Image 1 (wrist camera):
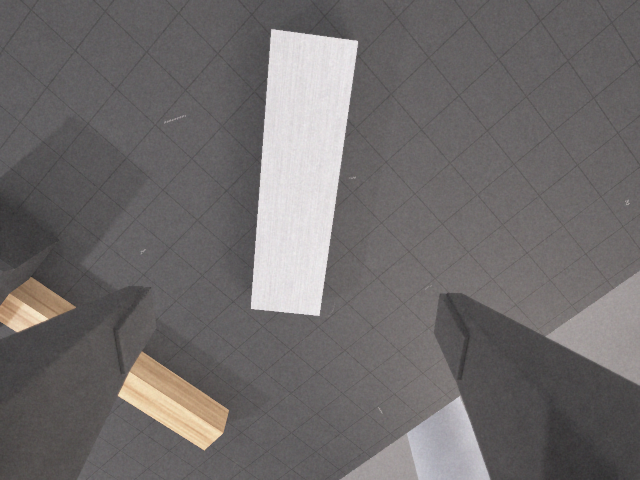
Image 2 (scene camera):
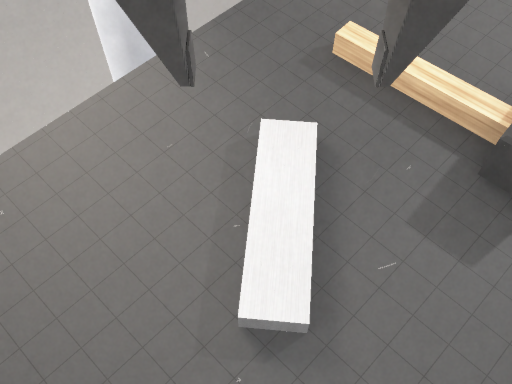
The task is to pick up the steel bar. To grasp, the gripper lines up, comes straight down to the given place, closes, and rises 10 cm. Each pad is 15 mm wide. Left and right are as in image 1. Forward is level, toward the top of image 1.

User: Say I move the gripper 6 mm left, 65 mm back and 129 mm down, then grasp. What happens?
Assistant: It swings in the fingers, since they grip too far from its center of mass.

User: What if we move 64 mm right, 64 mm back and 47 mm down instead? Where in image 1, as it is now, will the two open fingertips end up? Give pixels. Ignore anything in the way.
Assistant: (341, 372) and (530, 375)
